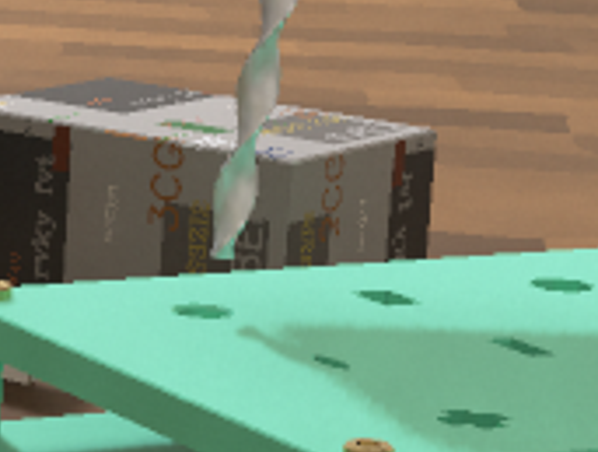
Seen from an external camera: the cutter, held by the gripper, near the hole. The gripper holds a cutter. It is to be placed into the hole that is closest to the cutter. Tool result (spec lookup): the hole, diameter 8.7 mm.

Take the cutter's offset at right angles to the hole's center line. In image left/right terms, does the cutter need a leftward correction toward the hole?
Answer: Yes
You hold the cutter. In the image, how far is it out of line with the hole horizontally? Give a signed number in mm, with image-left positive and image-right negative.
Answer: -2.2 mm
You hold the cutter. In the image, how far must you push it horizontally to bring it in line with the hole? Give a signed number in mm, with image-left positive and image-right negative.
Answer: +2.2 mm
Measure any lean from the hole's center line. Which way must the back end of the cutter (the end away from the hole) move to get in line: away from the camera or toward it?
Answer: Toward it
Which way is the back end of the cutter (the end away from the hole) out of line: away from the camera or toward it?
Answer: Away from the camera
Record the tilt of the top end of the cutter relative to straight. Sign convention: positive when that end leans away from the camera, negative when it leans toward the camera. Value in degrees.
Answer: 8.3°
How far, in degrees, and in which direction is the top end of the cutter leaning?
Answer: 8.6° to the right
